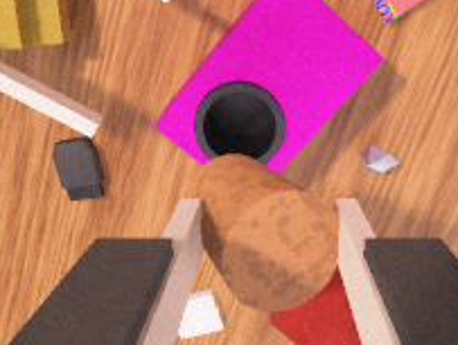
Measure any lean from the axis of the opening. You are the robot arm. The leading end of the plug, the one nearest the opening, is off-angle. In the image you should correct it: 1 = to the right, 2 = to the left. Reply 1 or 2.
1

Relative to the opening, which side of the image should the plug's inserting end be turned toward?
Right

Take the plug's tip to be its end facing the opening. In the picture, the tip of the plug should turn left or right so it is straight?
right

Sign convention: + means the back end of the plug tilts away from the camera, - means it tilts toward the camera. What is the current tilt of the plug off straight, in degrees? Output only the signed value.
-5

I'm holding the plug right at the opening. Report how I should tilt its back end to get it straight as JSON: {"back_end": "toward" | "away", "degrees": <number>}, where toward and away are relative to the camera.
{"back_end": "away", "degrees": 5}
